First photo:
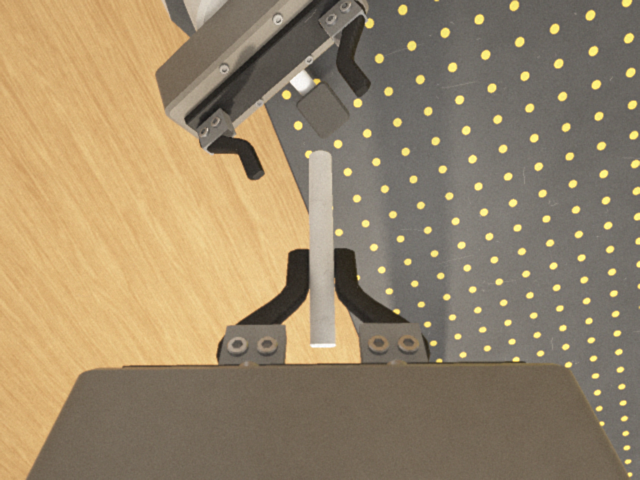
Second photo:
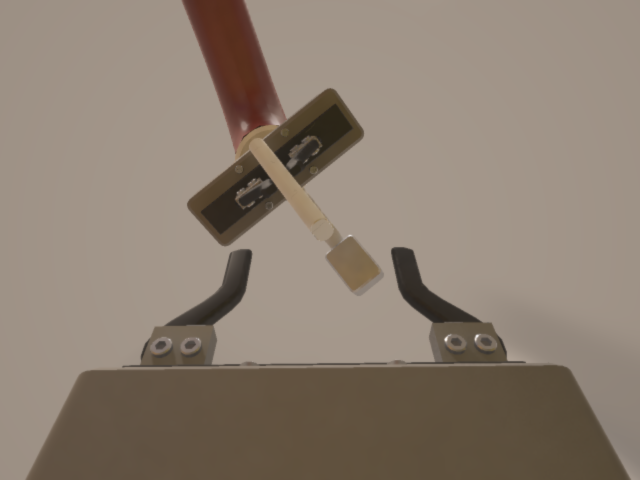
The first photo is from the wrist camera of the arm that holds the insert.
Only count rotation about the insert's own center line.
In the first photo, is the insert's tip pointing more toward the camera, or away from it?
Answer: away

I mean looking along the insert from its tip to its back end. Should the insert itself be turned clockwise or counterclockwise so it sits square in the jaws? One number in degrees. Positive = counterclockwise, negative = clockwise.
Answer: 0
